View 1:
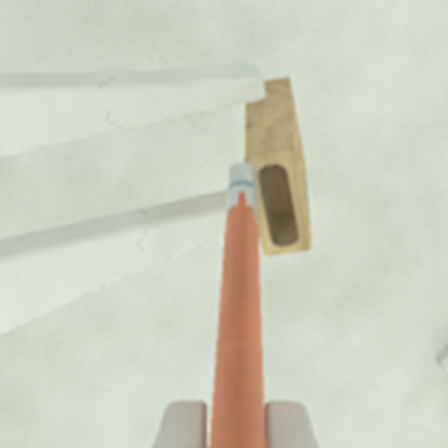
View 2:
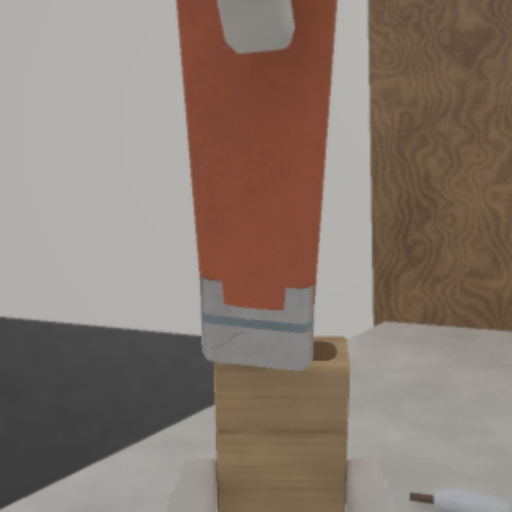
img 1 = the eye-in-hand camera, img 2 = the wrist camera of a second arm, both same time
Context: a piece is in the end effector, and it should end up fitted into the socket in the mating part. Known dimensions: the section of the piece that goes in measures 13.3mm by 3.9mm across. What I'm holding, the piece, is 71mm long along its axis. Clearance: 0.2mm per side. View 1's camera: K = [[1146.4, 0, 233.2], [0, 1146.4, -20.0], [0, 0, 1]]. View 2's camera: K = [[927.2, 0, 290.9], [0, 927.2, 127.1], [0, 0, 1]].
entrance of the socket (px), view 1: (278, 206)
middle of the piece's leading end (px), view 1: (242, 202)
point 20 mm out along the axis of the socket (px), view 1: (281, 293)
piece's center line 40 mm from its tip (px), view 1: (238, 407)
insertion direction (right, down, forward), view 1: [0.02, -0.37, 0.93]
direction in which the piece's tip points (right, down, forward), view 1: [0.02, -0.37, 0.93]
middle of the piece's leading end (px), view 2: (257, 357)
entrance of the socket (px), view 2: (282, 350)
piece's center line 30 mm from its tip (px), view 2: (256, 123)
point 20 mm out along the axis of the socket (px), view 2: (283, 207)
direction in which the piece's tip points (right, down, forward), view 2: [-0.01, 0.93, 0.36]
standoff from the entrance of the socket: 2.4 mm
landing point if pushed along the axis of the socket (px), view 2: (257, 373)
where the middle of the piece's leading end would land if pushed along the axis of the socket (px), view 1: (242, 192)
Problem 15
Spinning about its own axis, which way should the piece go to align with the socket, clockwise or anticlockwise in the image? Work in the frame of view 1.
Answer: It should go anticlockwise.
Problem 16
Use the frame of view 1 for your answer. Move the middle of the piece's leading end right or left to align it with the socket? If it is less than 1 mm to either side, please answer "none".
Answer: right
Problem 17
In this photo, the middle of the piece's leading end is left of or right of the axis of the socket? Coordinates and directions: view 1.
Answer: left
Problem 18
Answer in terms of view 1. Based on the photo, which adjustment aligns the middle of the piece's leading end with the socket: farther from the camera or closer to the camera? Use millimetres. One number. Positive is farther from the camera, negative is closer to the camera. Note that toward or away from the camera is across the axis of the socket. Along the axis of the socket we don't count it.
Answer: 2.2
